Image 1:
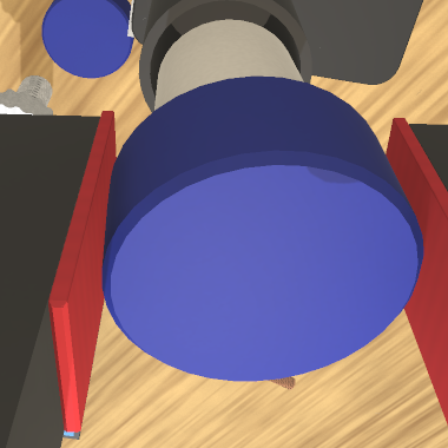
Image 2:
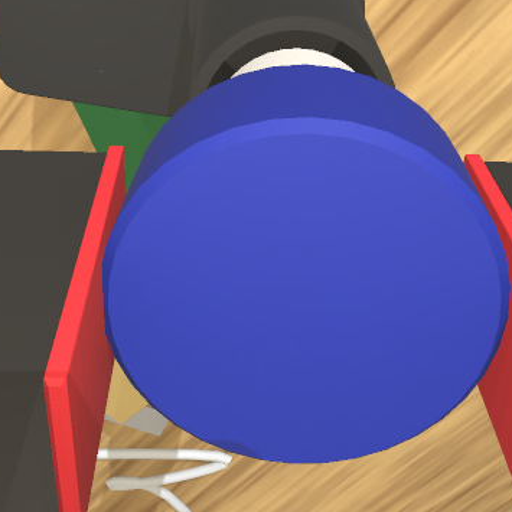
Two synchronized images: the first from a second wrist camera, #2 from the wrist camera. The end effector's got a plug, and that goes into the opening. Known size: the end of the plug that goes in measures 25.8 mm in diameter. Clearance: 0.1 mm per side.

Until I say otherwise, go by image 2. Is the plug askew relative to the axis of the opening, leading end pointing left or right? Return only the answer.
Right
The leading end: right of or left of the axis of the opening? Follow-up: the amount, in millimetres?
0 mm
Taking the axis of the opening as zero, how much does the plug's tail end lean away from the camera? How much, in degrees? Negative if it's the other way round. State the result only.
-6
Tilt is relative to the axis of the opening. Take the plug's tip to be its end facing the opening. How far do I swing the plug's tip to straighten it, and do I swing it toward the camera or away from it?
6°, toward the camera
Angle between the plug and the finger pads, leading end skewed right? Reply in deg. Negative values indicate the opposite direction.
4
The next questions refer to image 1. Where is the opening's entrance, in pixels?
(225, 74)
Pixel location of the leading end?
(226, 83)
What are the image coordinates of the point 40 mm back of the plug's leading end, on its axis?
(257, 249)
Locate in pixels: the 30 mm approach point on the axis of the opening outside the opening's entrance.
(232, 164)
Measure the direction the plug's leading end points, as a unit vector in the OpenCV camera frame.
[-0.05, -0.59, 0.80]
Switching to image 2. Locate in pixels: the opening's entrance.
(292, 118)
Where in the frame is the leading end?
(294, 129)
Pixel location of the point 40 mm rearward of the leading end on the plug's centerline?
(299, 279)
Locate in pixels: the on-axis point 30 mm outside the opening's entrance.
(310, 232)
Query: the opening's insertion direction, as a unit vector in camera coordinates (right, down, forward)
[0.01, -0.52, 0.85]
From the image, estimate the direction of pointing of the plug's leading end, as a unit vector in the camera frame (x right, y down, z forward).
[0.07, -0.44, 0.89]
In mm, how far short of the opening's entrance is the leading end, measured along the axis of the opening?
4 mm
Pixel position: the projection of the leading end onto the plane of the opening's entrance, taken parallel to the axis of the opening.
(292, 118)
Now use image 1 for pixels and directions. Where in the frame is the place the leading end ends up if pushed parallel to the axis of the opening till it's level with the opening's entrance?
(225, 74)
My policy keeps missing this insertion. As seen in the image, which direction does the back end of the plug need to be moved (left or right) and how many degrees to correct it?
Left, 3 degrees
